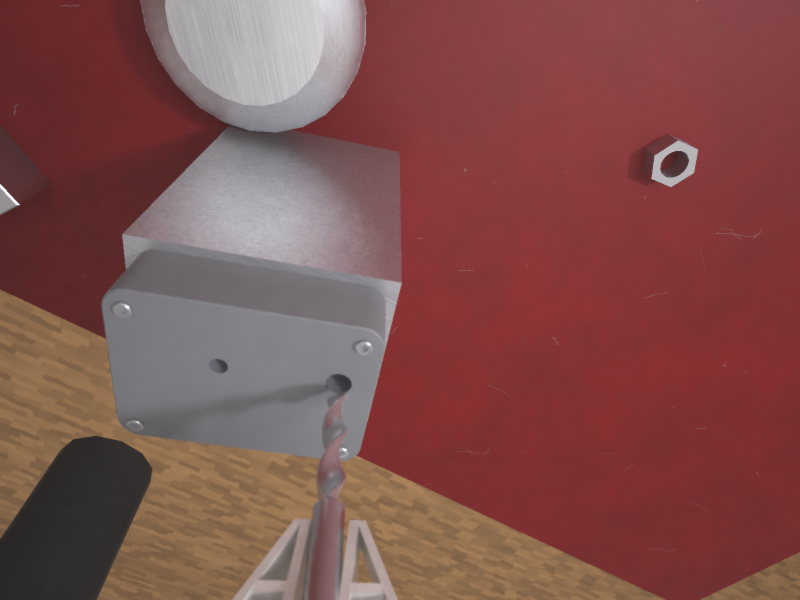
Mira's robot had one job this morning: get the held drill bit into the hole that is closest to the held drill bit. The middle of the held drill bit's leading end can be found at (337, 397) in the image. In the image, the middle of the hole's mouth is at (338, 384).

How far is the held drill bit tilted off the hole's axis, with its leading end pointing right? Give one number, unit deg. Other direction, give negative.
-2
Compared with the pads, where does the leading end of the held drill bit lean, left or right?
left
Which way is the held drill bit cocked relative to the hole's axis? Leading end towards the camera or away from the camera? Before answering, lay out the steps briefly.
If it were straight, the held drill bit would be seen about 45° from end-on
It's seen about 34° from end-on
Its rear end leans 45 - 34 = 11° towards the camera, so its leading end points away from the camera
So: away
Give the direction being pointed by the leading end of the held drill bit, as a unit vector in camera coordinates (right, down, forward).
[-0.07, -0.40, 0.91]
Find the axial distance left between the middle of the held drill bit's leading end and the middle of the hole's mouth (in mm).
5.3 mm
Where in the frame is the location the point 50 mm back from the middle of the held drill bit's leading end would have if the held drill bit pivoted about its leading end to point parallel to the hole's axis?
(311, 594)
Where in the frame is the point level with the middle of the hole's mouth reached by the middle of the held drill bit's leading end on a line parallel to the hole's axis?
(339, 383)
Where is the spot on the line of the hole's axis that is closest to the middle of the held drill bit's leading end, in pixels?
(336, 397)
